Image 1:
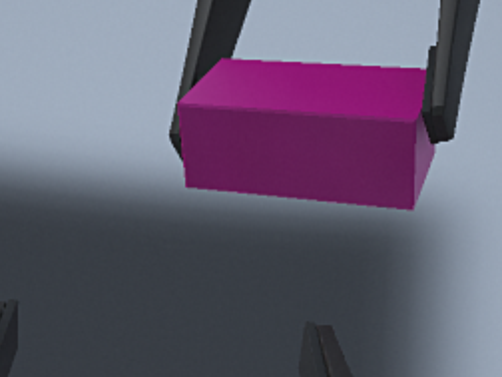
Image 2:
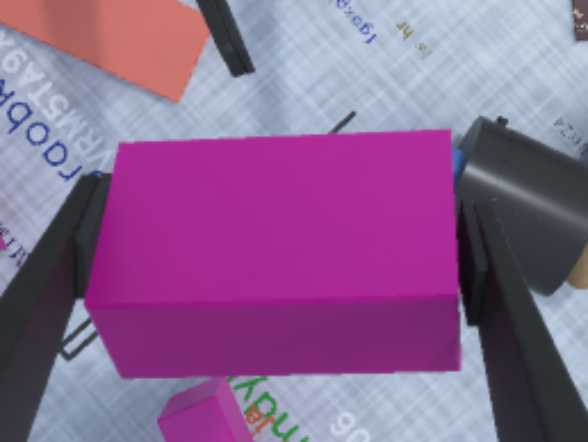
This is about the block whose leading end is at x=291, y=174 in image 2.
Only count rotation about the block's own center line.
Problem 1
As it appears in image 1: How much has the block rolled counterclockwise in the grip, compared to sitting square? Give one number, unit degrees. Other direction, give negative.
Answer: -10
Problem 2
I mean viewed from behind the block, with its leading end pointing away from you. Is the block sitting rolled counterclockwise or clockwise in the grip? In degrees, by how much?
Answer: 10 degrees counterclockwise
